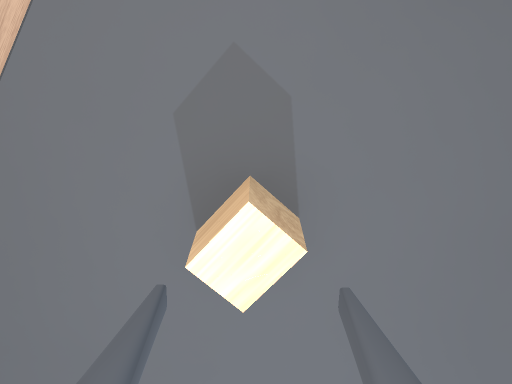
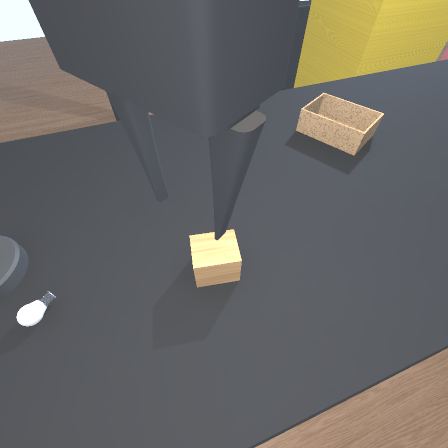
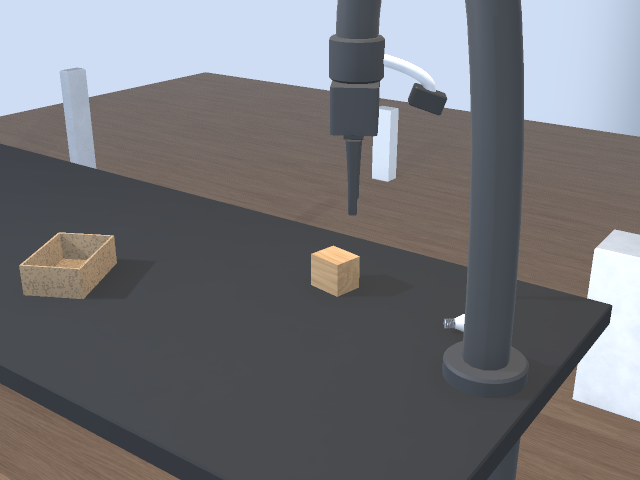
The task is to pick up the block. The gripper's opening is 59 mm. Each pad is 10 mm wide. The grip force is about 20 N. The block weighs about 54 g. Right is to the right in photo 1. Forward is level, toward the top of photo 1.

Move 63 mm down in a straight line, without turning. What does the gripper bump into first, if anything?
Nothing
